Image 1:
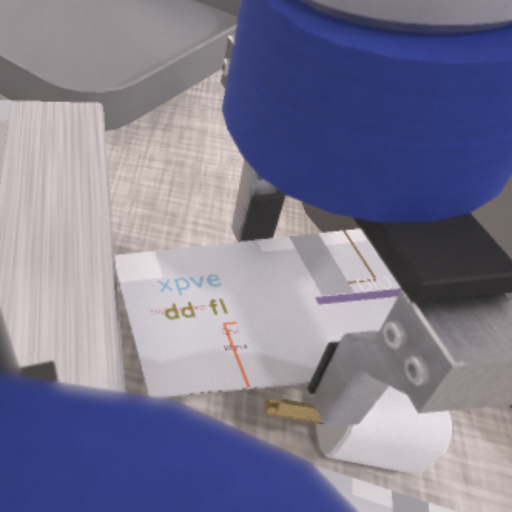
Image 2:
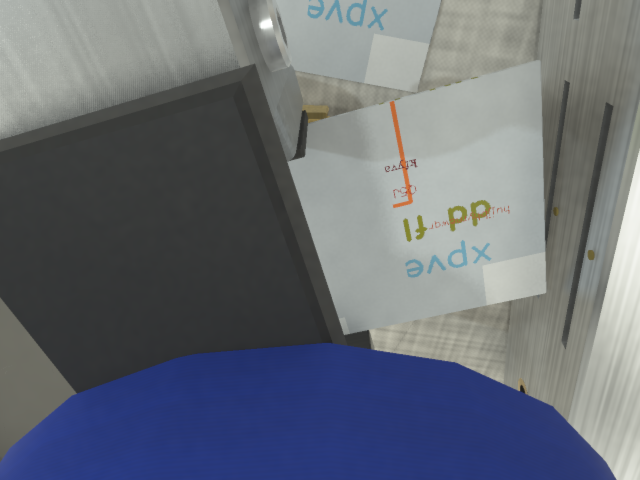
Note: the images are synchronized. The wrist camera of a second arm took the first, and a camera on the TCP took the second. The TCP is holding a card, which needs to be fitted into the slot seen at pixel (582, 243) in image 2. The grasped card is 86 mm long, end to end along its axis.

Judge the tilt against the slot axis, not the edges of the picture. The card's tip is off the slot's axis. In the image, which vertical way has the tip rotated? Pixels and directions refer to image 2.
Up
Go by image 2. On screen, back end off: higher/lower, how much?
Lower, 9°
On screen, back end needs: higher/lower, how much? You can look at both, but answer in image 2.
Higher, 9°
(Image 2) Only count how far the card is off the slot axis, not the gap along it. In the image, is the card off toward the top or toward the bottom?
Top
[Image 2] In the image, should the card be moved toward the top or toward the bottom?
Bottom
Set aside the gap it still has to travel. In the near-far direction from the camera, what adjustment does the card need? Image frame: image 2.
Move it nearer the camera.
